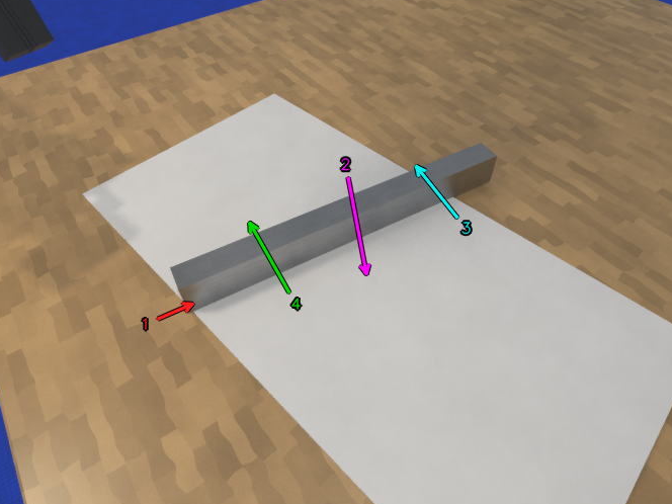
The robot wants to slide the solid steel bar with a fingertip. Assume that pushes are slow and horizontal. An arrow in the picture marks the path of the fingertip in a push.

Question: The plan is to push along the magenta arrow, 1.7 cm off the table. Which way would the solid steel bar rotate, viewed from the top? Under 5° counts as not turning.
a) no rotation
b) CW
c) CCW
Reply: b
